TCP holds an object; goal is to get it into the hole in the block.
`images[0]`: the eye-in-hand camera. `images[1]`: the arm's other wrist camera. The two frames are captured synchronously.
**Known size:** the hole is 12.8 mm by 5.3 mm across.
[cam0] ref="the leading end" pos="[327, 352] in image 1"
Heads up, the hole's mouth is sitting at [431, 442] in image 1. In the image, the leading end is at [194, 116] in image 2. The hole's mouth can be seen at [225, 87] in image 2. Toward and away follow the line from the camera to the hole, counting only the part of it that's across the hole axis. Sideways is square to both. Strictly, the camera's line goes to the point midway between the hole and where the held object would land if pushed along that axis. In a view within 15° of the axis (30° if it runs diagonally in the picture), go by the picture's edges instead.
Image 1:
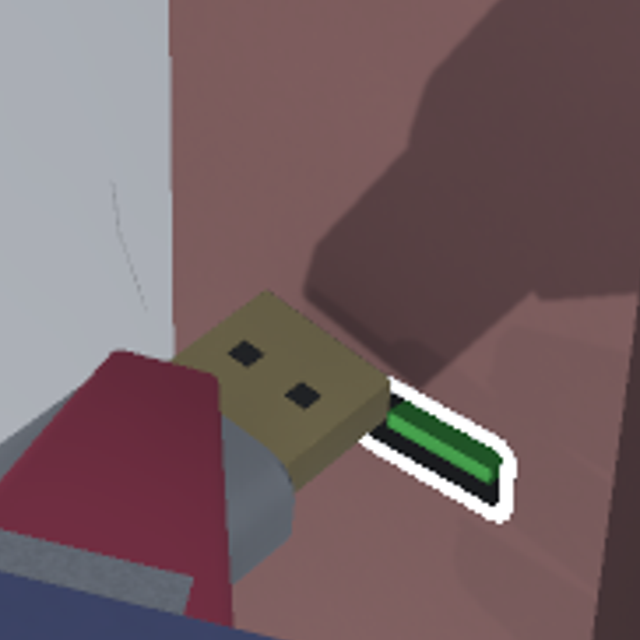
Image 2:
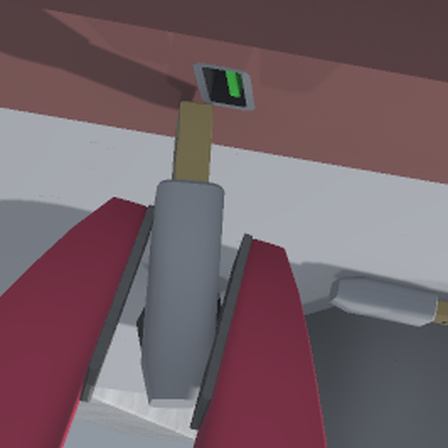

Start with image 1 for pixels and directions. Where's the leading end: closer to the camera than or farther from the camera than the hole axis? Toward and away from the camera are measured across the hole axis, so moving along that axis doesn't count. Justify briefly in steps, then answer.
Image 1: leading end at [327, 352], hole at [431, 442]
Image 2: leading end at [194, 116], hole at [225, 87]
Let g be the gap along the axis, d the offset away from image 1's camera, and s the offset downward in image 1
s ≈ -9.5 mm
In image 1 it looks 2.4 mm out along the axis: 0.79 g + 0.62 d + 0.02 s = 2.4
In image 2 it looks -3.4 mm across the axis (right is positive): 0.86 d + 0.51 s = -3.4
Solving: g = 2.0 mm, d = 1.7 mm
Final answer: Farther

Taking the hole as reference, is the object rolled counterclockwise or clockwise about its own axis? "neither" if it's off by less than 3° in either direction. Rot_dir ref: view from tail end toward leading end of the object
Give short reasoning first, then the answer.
Across its leading end, its midline runs from [264, 307] to [391, 398]
Matched to the hole, that would run from [265, 317] to [391, 388]
So it's rolled about 10° clockwise
Final answer: Clockwise

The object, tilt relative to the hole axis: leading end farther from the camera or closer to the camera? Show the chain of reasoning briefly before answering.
If it were straight, the object would be seen about 53° from end-on
It's seen about 58° from end-on
Its tail end leans 58 - 53 = 5° farther from the camera, so its leading end points closer to the camera
Final answer: Closer

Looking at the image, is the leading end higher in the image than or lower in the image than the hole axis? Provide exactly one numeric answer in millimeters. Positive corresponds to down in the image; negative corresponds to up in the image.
-9.5

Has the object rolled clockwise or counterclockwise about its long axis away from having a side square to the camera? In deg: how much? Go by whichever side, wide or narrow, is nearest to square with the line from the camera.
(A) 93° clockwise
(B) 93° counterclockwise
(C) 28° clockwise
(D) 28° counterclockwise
D

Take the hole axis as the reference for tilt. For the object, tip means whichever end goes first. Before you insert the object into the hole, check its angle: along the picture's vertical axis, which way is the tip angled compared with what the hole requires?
Up
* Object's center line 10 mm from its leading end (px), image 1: [229, 429]
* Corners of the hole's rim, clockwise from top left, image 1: [366, 376], [503, 453], [498, 510], [363, 432]
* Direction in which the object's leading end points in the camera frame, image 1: [0.57, -0.55, 0.61]
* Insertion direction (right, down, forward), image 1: [0.56, -0.45, 0.70]
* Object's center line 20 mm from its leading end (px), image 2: [184, 251]
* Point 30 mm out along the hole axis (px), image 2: [179, 299]
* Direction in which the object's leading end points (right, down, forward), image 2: [0.00, -0.96, 0.27]
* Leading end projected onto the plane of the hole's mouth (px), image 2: [197, 103]
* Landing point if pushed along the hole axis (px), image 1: [346, 341]

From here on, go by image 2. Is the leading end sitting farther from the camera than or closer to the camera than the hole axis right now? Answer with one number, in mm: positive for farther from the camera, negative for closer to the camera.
9.0

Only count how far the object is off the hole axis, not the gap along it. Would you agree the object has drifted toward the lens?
No
